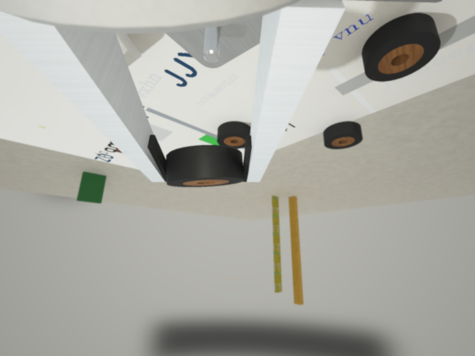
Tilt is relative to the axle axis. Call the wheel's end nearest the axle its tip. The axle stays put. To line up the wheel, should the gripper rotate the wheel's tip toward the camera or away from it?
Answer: Rotate the tip 9° away from the camera.
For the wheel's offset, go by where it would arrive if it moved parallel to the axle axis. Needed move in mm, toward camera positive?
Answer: 6.6 mm
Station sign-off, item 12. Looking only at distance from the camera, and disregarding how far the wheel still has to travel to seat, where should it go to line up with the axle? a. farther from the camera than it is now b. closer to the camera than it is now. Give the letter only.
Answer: b
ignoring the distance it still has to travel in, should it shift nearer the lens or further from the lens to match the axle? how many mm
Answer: nearer the lens, 6.6 mm
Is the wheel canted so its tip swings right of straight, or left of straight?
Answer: Left
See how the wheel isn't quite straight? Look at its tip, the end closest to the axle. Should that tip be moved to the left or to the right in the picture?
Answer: Right
